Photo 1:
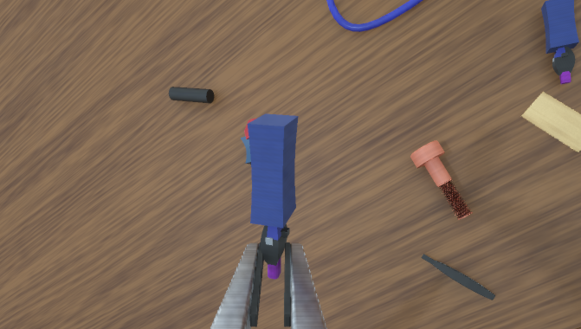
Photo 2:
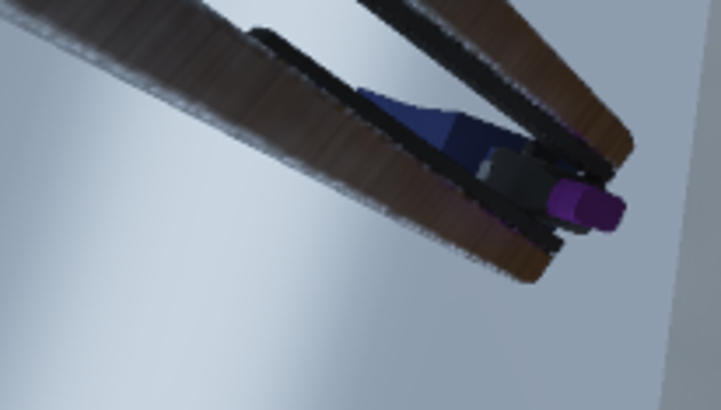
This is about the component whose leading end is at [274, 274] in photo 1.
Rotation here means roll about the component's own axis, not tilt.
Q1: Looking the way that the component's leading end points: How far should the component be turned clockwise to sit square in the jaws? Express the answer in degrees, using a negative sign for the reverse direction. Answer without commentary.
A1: -16
